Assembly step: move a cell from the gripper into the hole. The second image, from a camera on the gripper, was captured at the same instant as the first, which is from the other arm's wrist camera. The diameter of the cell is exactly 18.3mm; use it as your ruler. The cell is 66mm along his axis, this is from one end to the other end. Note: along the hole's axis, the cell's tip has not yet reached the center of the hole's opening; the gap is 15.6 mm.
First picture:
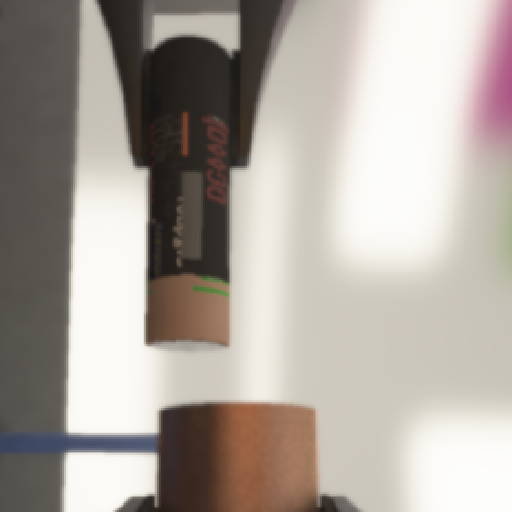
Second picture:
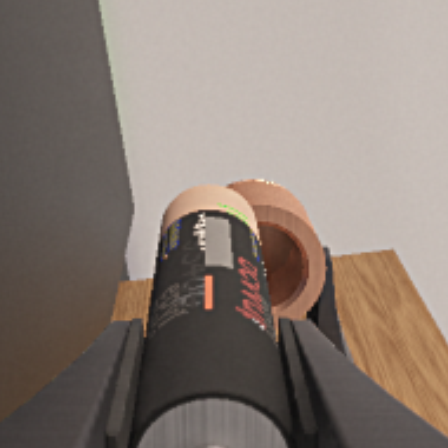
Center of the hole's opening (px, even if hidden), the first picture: (237, 412)
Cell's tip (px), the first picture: (187, 346)
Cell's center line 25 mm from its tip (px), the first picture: (189, 233)
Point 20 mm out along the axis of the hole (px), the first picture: (237, 307)
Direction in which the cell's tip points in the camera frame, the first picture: [0.00, 1.00, -0.10]
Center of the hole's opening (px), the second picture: (259, 269)
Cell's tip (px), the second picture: (208, 228)
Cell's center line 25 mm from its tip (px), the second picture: (209, 290)
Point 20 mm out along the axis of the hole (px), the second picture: (266, 307)
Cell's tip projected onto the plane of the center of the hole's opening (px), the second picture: (208, 206)
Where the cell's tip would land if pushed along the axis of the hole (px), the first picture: (186, 419)
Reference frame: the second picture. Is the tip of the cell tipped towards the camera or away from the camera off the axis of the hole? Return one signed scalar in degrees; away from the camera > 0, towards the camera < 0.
-5
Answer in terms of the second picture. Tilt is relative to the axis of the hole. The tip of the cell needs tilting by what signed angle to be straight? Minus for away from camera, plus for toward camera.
-5°
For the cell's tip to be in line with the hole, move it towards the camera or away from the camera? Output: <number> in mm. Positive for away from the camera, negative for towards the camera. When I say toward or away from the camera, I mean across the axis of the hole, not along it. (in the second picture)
15
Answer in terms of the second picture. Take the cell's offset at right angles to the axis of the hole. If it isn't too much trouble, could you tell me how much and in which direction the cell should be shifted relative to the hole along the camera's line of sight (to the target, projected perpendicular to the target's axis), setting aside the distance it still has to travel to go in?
15 mm away from the camera
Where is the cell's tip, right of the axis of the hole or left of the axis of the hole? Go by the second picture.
Left
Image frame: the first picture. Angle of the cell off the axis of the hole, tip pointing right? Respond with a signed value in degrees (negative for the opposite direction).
0
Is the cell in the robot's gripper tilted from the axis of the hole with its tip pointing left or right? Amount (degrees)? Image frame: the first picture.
0°
